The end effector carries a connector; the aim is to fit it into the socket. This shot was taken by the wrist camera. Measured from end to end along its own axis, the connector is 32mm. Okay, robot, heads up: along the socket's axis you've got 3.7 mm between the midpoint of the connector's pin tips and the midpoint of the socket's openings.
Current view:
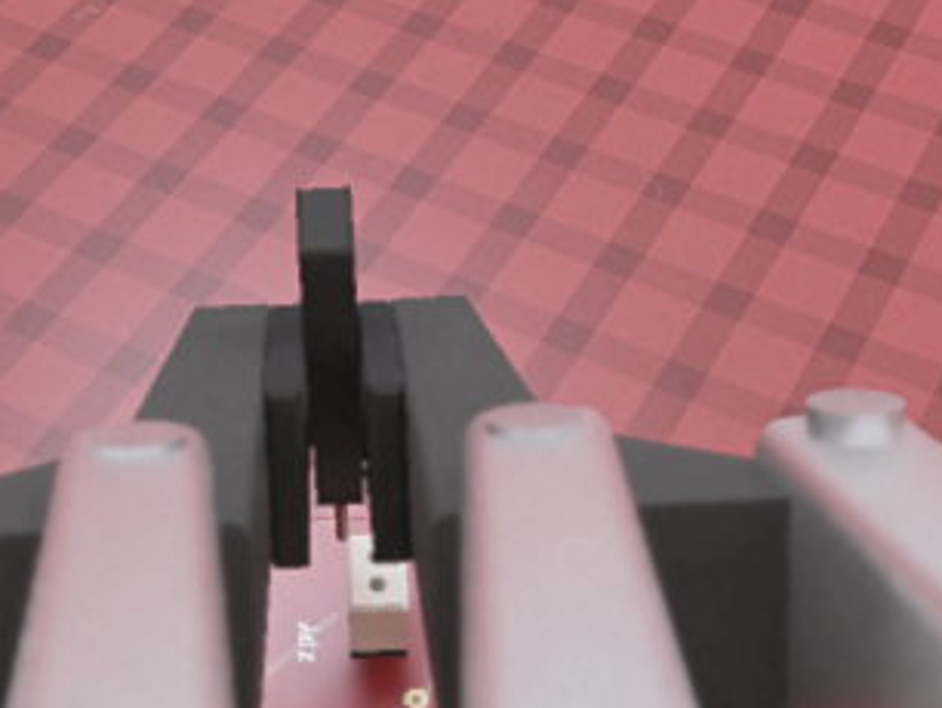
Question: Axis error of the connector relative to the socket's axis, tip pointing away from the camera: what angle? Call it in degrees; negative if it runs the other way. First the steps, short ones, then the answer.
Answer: Tip at [342, 522]
30 mm back along its center line: [325, 236]
If it were straight, that would be at [328, 236]
The difference has a component of 0.2 px further from the camera
At about 11.19 px/mm, that's 0.2 / 11.19 = 0.0 mm
Its rear end leans asin(0.0 / 30) = 0° that way
So: 0
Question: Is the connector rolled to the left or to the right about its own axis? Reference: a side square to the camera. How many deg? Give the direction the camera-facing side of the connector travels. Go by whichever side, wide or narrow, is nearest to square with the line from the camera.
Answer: Left, 1°
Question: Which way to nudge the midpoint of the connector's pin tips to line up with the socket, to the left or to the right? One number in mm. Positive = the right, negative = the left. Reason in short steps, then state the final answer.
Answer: Tip at [342, 522], socket at [377, 569]
Gap along the axis ≈ 3.7 mm
Pushed straight in, it lands at [343, 551]
Its miss has a component of 32.8 px to the left
Scale that way ≈ 13.14 px/mm
Offset = 32.8 / 13.14 = 2.5 mm
So: 2.5
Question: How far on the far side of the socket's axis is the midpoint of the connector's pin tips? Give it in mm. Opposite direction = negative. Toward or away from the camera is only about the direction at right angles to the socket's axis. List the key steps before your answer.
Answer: Tip at [342, 522], socket at [377, 569]
Gap along the axis ≈ 3.7 mm
Pushed straight in, it lands at [343, 551]
Its miss has a component of 20.0 px further from the camera
Scale that way ≈ 10.75 px/mm
Offset = 20.0 / 10.75 = 1.9 mm
So: 1.9
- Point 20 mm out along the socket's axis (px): [372, 398]
